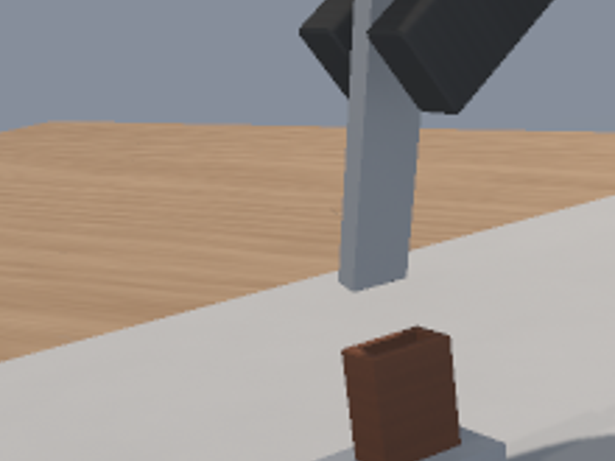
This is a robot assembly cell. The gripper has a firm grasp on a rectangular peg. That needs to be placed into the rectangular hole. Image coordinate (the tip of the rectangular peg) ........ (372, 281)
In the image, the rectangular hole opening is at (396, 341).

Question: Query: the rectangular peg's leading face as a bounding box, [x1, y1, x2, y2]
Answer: [338, 268, 406, 294]
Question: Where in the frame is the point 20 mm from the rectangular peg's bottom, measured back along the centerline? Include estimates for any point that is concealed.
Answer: (380, 169)
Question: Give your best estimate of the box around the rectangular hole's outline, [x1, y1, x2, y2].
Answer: [356, 329, 435, 354]
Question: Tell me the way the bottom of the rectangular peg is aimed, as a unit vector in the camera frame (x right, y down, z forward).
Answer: [-0.12, 0.83, 0.54]
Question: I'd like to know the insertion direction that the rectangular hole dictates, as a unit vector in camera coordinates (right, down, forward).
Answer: [0.08, 0.93, 0.35]
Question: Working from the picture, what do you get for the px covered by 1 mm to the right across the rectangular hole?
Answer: 5.9
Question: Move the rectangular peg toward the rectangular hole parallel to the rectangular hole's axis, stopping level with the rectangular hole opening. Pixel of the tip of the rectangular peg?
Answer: (380, 345)
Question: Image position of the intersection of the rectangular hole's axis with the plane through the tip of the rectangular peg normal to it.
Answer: (388, 277)
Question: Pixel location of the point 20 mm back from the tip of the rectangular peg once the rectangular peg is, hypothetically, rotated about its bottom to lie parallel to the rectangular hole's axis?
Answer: (358, 161)
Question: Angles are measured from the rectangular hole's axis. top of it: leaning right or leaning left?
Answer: right
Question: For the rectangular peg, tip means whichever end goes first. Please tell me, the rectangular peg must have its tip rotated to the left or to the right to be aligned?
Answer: To the right.
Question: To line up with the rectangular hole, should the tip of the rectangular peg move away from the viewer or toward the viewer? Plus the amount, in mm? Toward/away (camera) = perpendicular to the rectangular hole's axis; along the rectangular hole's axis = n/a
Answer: 1.5 mm away
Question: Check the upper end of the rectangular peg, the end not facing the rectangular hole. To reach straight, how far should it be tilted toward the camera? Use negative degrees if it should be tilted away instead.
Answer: -14°
